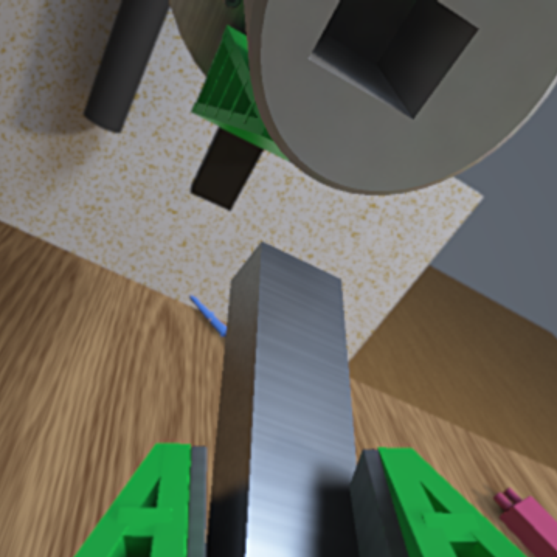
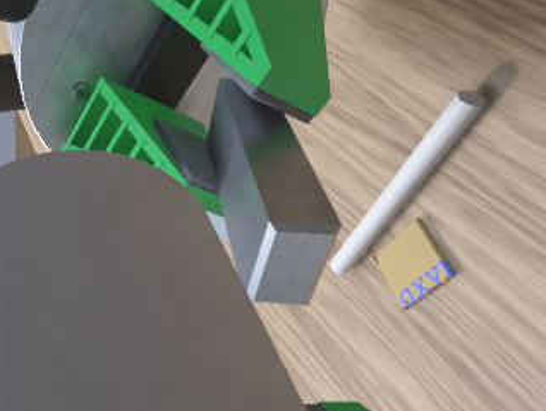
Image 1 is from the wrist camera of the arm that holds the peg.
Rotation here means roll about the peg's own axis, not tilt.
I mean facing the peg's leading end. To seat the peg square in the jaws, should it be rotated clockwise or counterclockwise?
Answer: Clockwise
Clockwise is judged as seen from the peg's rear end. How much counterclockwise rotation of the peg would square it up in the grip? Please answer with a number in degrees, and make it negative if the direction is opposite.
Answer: 26
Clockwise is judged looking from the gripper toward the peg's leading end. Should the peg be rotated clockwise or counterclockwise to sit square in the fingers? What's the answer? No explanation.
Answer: Counterclockwise
